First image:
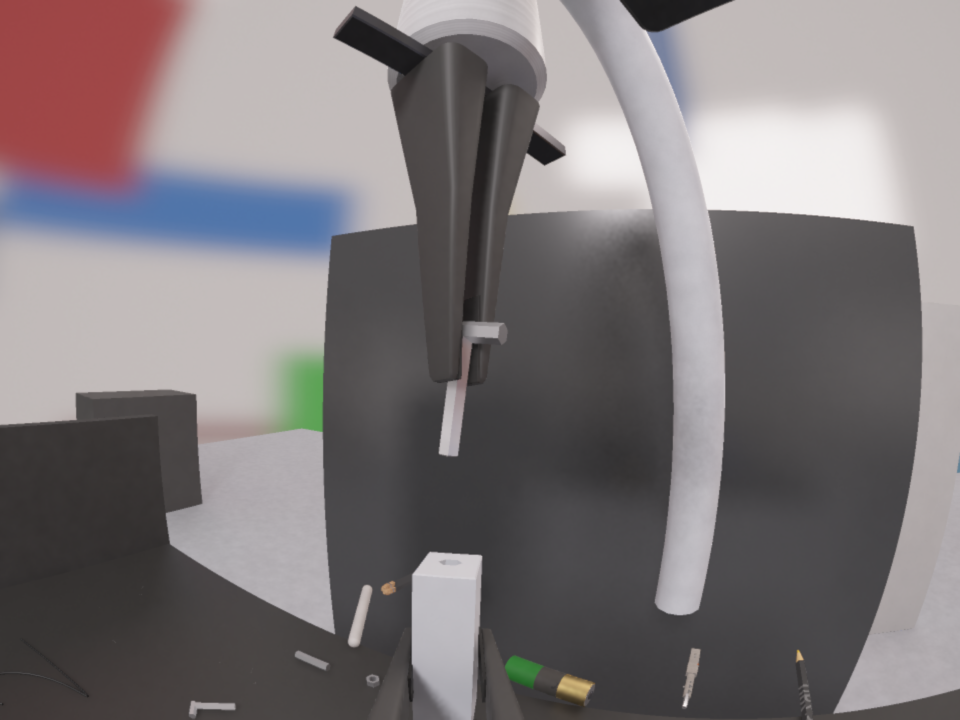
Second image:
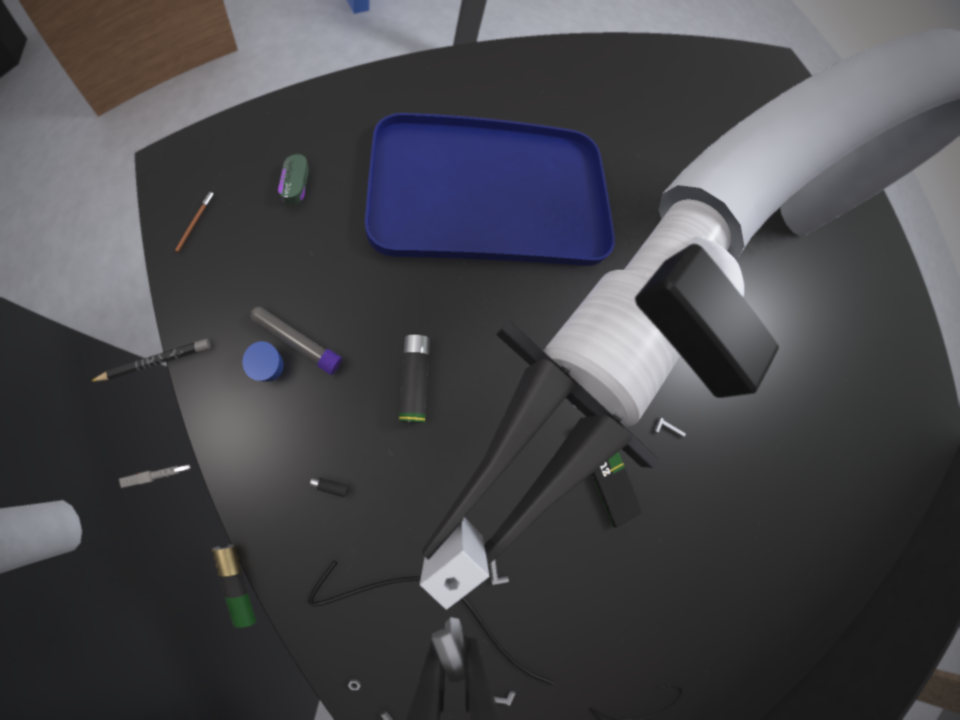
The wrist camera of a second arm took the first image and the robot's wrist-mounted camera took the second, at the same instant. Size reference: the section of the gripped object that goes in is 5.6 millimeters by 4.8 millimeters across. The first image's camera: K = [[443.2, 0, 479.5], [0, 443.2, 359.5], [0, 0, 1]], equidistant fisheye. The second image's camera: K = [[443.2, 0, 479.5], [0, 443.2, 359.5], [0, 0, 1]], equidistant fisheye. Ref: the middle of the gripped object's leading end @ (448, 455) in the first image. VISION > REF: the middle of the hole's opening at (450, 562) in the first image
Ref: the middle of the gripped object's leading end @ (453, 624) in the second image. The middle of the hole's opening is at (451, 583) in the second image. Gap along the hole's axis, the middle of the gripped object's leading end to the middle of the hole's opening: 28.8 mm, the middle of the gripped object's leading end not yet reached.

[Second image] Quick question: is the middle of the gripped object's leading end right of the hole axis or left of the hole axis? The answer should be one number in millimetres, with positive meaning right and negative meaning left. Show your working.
Tip at (453, 624), hole at (451, 583)
Gap along the axis ≈ 28.8 mm
Pushed straight in, it lands at (453, 586)
Its miss has a component of 1.9 px right
Scale that way ≈ 2.6 px/mm
Offset = 1.9 / 2.6 = 0.7 mm
Final answer: 0.7
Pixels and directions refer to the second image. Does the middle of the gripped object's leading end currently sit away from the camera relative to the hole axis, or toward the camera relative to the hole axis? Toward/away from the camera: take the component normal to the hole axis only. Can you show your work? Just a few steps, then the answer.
The second image: tip at (453, 624), hole at (451, 583)
The first image: tip at (448, 455), hole at (450, 562)
Let g be the gap along the axis, d the offset away from the second image's camera, and s the offset to the right in the second image
s ≈ 0.7 mm
In the second image it looks 13.9 mm out along the axis: 0.44 g + 0.9 d = 13.9
In the first image it looks 27.8 mm out along the axis: 0.96 g + 0.21 d - 0.17 s = 27.8
Solving: g = 28.8 mm, d = 1.4 mm
Final answer: Away
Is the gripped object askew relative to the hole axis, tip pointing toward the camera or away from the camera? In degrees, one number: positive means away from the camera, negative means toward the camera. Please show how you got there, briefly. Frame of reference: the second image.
If it were straight, the gripped object would be seen about 31° from end-on
It's seen about 23° from end-on
Its tail end leans 31 - 23 = 8° toward the camera, so its tip points away from the camera
Final answer: 8
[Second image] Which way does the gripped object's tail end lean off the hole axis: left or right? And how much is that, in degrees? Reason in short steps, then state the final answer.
Tip at (453, 624)
30 mm back along its center line: (454, 664)
If it were straight, that would be at (452, 678)
The difference has a component of 1.8 px right
At about 3.78 px/mm, that's 1.8 / 3.78 = 0.5 mm
Its tail end leans asin(0.5 / 30) = 1° that way, so its tip points left
Final answer: Right, 1°
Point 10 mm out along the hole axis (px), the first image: (451, 526)
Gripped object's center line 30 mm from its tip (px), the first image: (462, 341)
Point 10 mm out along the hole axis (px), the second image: (451, 595)
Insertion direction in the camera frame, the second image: [-0.05, 0.05, 1.00]
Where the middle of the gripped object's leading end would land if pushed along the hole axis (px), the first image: (445, 561)
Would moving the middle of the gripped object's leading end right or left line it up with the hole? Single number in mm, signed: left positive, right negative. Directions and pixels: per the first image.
-1.4
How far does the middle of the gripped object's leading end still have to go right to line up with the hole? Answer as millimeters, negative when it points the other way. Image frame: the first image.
1.4
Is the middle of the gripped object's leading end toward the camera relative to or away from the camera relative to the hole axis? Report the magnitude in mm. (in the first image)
Away, 0.6 mm
